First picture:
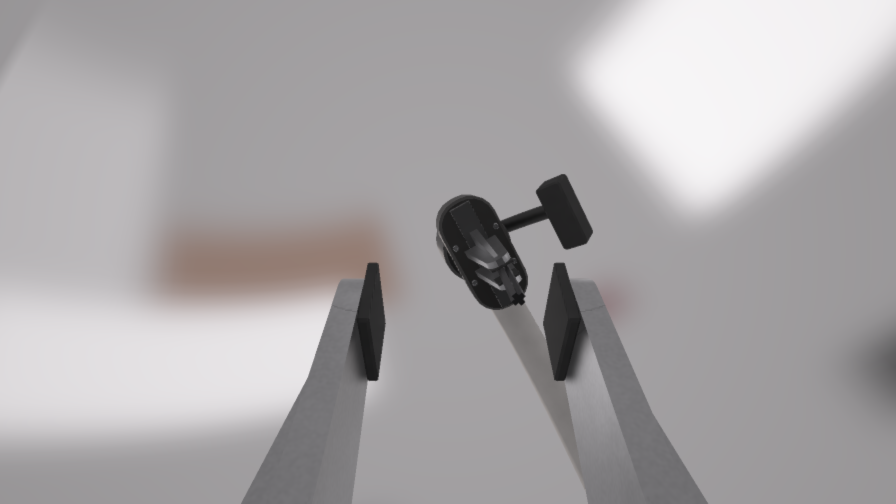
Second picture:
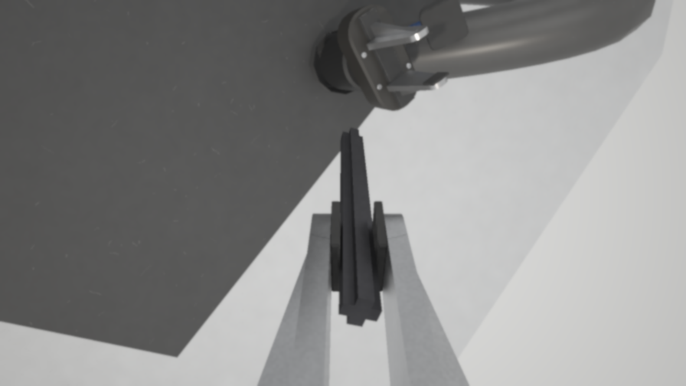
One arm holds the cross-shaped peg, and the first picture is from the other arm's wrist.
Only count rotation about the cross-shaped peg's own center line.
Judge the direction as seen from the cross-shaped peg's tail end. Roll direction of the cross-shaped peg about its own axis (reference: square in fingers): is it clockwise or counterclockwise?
clockwise
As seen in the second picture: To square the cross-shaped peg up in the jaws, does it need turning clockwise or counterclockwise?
counterclockwise
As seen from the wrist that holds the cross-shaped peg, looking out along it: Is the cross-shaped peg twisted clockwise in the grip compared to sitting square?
yes
